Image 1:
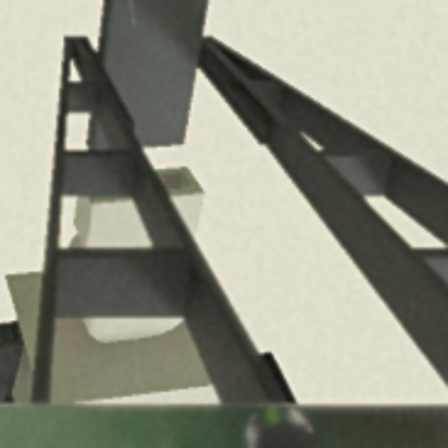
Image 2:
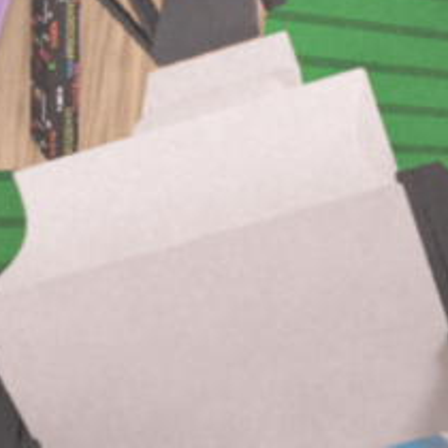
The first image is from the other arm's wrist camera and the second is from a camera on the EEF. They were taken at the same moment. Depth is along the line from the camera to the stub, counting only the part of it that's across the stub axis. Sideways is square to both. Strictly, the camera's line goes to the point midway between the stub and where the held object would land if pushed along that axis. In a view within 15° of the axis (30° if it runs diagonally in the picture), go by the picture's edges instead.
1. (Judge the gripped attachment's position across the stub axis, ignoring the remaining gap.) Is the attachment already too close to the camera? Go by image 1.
No
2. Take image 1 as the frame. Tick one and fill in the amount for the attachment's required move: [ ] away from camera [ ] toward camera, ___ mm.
Toward camera, 2 mm
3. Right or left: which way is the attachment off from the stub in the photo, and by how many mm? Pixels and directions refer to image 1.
Right, 2 mm
